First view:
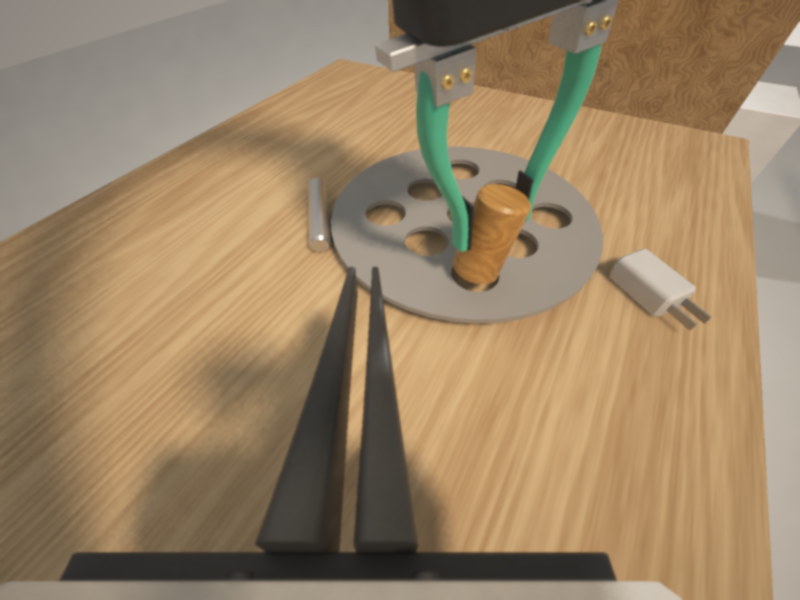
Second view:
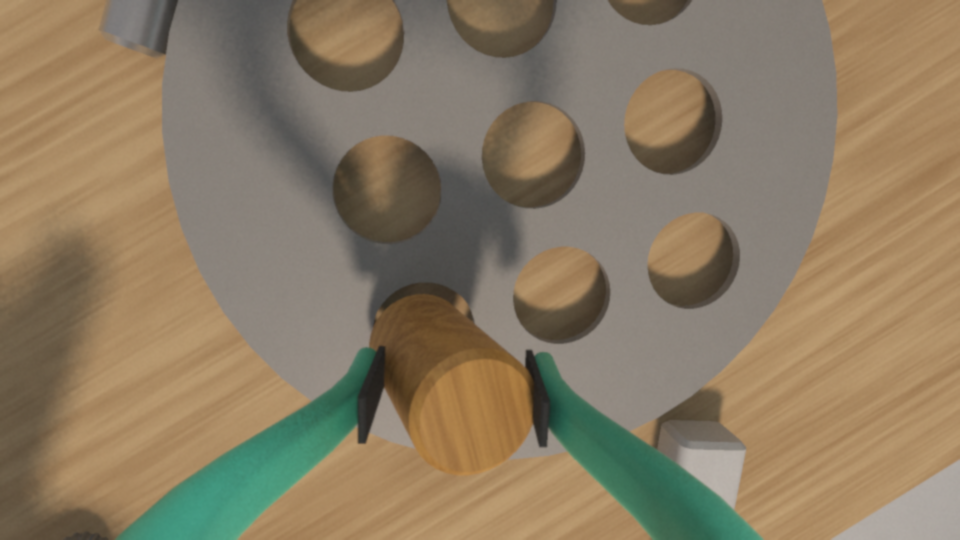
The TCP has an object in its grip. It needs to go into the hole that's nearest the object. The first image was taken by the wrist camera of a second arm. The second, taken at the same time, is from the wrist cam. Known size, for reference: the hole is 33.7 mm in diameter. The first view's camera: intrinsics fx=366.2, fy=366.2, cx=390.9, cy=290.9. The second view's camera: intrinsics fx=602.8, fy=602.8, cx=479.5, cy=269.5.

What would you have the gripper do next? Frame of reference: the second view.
Swing the object's tail end 11.6 degrees left, pivoting on its leading end. Move the object 2.6 mm right and 0.7 mm closer to the camera. Then guide it straight in.
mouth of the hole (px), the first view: [475, 273]
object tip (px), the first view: [474, 270]
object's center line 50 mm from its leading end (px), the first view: [501, 207]
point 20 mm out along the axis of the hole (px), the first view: [479, 253]
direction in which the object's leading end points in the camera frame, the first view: [-0.16, 0.71, 0.69]
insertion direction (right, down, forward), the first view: [0.02, 0.65, 0.76]
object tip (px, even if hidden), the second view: [417, 341]
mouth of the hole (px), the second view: [424, 332]
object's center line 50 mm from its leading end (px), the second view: [468, 404]
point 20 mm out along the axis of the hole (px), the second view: [428, 352]
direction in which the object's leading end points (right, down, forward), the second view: [-0.34, -0.20, 0.92]
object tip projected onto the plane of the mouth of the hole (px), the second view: [417, 335]
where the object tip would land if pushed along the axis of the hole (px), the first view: [473, 275]

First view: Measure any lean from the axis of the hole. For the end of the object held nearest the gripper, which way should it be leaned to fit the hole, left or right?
left

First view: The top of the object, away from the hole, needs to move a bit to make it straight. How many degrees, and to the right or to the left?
8.3° to the left
